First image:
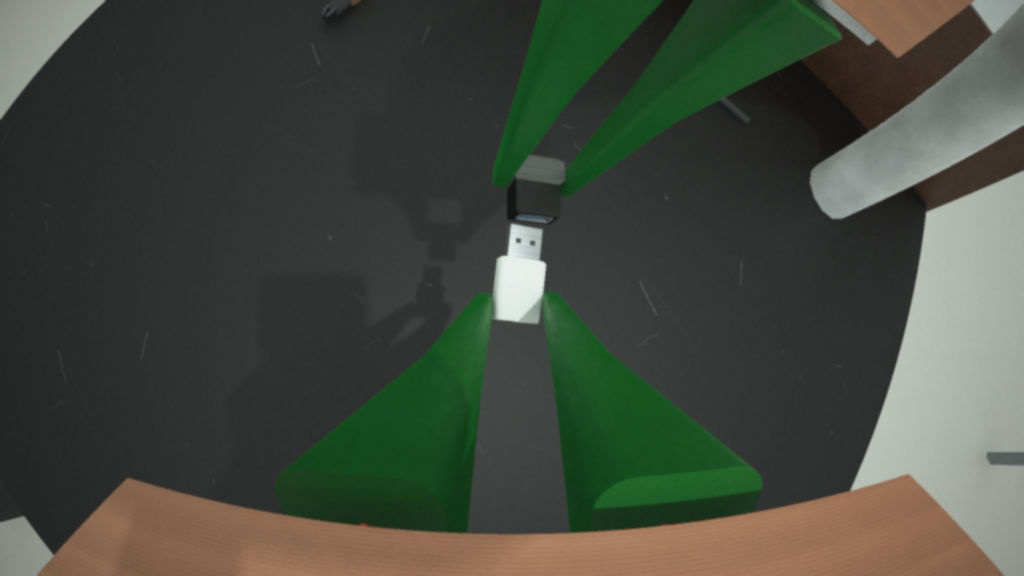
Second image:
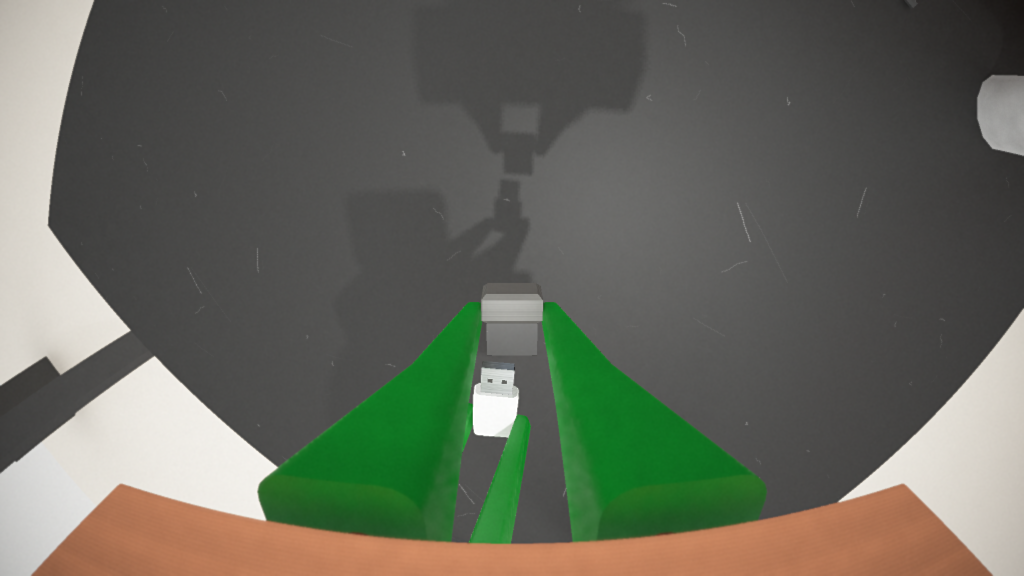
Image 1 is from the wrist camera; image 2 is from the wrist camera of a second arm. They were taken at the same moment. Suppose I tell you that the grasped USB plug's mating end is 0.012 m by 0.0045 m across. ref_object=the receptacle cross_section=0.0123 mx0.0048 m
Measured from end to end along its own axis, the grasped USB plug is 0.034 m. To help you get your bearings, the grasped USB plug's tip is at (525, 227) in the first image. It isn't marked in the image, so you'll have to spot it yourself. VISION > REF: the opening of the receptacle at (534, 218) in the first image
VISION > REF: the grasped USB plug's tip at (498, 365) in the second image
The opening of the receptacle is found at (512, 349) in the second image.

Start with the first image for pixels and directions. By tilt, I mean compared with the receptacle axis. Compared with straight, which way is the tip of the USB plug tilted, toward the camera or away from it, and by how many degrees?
Toward the camera, 4°
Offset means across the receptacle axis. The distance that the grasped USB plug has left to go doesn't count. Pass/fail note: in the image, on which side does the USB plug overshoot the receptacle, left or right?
Left
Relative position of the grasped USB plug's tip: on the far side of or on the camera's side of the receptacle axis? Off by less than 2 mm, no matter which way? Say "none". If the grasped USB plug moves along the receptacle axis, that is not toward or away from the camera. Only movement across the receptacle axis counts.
camera's side
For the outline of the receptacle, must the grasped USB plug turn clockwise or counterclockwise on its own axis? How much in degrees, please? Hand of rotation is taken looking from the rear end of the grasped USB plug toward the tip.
2° clockwise
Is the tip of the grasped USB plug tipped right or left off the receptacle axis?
right
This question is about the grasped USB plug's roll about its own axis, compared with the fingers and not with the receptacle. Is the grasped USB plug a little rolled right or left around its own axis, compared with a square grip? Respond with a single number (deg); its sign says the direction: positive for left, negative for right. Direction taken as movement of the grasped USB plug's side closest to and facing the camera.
-18
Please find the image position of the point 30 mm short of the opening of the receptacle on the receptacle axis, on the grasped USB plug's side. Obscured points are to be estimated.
(535, 298)
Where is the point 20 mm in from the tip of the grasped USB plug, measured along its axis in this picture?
(519, 282)
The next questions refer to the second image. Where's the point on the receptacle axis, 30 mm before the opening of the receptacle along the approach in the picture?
(512, 414)
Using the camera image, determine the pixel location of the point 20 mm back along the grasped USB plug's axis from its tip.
(495, 405)
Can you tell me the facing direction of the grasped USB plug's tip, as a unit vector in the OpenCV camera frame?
[0.08, -0.88, -0.47]
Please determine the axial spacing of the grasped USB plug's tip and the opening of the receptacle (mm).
5.0
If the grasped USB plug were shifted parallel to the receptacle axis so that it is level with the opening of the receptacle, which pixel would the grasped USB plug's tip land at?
(498, 353)
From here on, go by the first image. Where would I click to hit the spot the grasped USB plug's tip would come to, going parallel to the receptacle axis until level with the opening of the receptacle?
(525, 214)
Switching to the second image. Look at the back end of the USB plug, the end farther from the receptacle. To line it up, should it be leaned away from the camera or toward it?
Toward it
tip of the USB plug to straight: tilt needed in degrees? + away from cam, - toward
+6°
